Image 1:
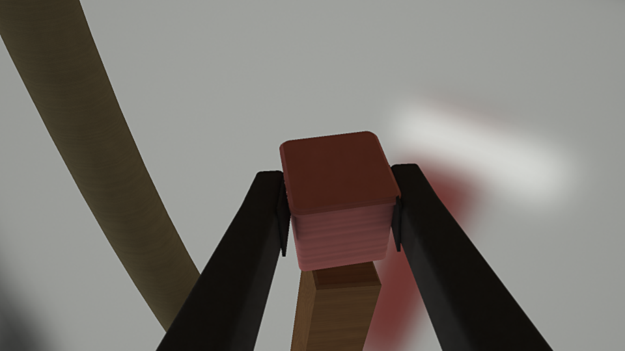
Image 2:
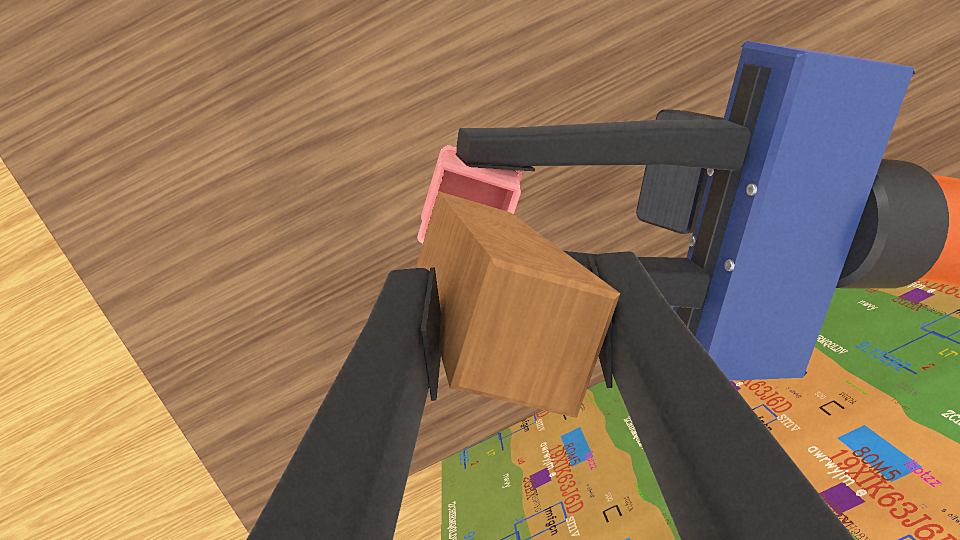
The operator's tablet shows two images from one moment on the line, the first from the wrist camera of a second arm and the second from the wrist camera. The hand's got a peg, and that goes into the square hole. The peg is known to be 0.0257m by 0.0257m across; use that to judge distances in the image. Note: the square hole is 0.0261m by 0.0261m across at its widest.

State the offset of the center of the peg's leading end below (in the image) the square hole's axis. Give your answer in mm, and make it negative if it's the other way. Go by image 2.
3.0

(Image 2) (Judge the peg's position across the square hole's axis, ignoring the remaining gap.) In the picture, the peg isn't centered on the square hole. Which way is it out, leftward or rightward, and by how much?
Leftward, 1.1 mm

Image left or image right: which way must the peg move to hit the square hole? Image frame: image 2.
Image right

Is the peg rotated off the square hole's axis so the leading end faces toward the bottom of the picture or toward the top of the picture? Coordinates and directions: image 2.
down

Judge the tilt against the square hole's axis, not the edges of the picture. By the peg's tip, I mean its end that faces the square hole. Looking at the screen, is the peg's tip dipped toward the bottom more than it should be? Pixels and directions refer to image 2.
Yes

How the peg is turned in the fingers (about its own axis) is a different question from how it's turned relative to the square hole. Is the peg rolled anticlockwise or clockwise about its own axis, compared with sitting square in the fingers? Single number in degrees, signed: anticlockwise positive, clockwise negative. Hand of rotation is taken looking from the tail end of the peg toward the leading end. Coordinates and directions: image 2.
-22

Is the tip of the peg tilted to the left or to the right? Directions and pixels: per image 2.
The tip is tilted to the left.

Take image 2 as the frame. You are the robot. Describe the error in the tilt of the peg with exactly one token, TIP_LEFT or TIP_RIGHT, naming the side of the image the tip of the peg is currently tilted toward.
TIP_LEFT
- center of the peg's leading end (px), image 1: (342, 260)
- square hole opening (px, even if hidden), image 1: (335, 230)
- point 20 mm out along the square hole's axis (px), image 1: (334, 262)
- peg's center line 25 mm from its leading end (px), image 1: (333, 300)
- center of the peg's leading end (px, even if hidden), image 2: (463, 238)
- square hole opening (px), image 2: (468, 215)
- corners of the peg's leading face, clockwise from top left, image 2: (440, 195), (506, 214), (486, 279), (420, 261)
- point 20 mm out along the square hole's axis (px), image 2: (466, 229)
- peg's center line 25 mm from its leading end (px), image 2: (473, 252)
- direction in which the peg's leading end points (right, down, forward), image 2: [-0.15, -0.22, 0.96]
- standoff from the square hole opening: 19.7 mm
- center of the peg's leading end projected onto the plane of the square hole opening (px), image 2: (465, 222)
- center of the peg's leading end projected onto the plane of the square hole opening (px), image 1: (343, 229)

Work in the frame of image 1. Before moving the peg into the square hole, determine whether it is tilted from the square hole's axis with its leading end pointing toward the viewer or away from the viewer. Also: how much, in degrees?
9° away

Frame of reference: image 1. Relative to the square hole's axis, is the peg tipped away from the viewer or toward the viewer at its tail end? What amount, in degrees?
9° toward
